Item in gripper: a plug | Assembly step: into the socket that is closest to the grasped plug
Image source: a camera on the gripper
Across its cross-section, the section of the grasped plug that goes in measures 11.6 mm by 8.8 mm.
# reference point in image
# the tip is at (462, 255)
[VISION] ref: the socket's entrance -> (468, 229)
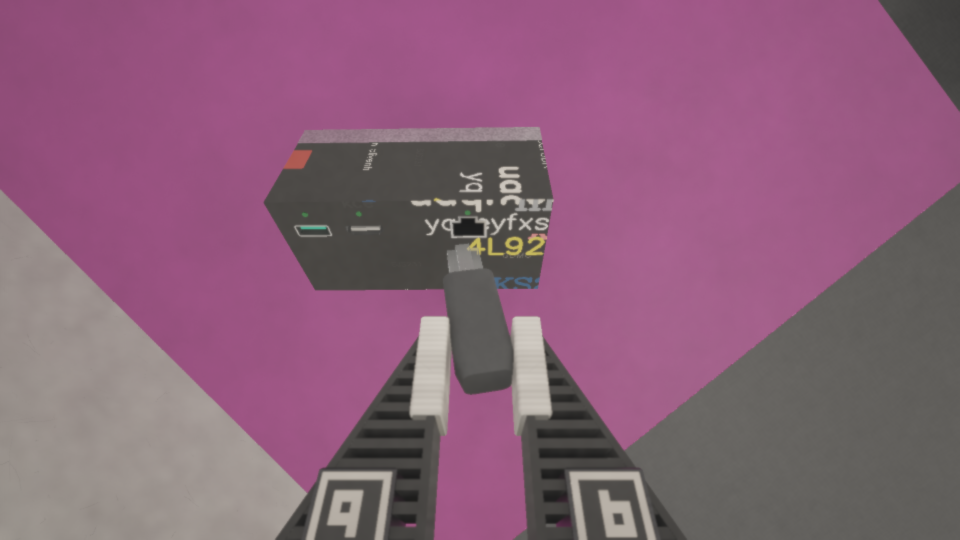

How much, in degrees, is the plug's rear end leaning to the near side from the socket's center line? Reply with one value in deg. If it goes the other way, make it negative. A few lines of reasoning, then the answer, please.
If it were straight, the plug would be seen about 48° from end-on
It's seen about 41° from end-on
Its rear end leans 48 - 41 = 7° to the near side, so its tip points to the far side
=> 7
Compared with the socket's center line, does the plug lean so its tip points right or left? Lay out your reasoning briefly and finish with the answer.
Tip at (462, 255)
50 mm back along its center line: (485, 371)
If it were straight, that would be at (457, 382)
The difference has a component of 27.5 px right
At about 3.51 px/mm, that's 27.5 / 3.51 = 7.8 mm
Its rear end leans asin(7.8 / 50) = 9° that way, so its tip points left
=> left
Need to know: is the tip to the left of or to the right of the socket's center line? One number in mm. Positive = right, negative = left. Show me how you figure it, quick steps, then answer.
Tip at (462, 255), socket at (468, 229)
Gap along the axis ≈ 11.3 mm
Pushed straight in, it lands at (463, 234)
Its miss has a component of 4.8 px left
Scale that way ≈ 2.54 px/mm
Offset = 4.8 / 2.54 = 1.9 mm
=> -1.9
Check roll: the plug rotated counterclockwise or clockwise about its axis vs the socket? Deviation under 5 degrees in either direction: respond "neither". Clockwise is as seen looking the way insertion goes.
neither
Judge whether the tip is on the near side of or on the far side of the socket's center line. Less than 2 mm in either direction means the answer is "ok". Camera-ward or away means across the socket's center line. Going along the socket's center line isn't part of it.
far side
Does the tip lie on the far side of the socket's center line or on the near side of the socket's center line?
far side
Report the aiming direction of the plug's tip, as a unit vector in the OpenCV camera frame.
[-0.16, -0.68, 0.72]
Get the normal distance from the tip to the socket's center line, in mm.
3.3
